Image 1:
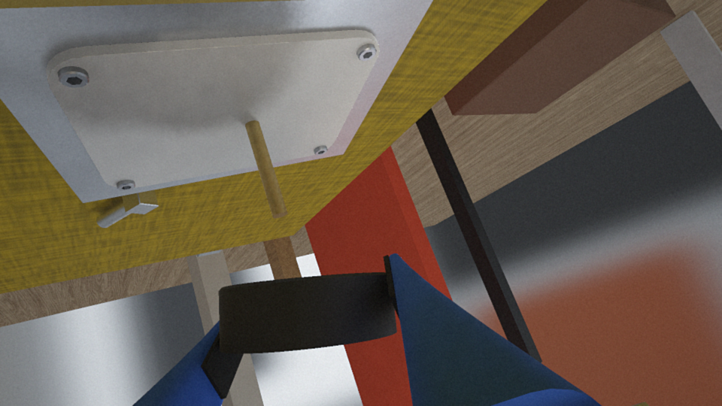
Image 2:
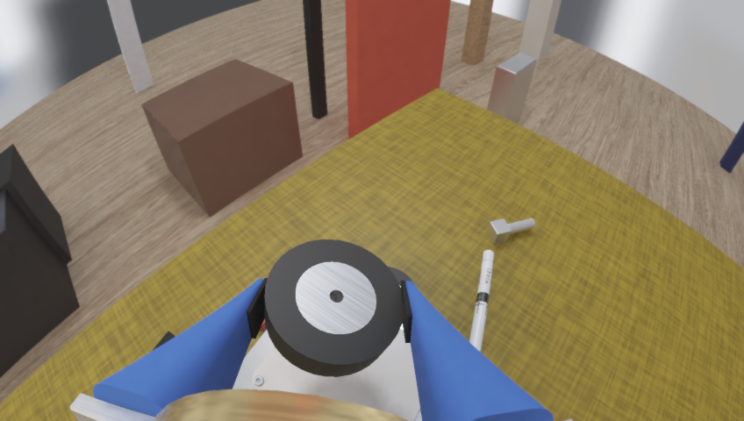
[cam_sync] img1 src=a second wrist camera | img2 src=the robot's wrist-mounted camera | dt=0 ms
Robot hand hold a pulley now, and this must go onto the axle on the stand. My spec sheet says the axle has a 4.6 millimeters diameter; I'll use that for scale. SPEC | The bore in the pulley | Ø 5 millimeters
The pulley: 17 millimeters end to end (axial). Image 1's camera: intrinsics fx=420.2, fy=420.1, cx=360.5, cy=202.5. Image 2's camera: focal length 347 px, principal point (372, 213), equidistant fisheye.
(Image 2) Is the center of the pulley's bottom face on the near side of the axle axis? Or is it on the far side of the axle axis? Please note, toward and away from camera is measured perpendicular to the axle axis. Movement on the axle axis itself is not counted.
far side
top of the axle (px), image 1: (280, 215)
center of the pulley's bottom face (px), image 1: (307, 280)
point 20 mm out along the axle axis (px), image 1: (299, 277)
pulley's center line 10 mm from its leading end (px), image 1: (309, 315)
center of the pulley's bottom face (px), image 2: (328, 315)
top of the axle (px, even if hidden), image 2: (335, 340)
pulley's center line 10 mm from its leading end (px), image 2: (333, 304)
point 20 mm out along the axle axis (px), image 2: (332, 322)
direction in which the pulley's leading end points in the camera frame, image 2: [-0.26, 0.66, 0.71]
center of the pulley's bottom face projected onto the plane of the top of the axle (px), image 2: (333, 336)
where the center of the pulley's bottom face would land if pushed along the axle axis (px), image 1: (286, 214)
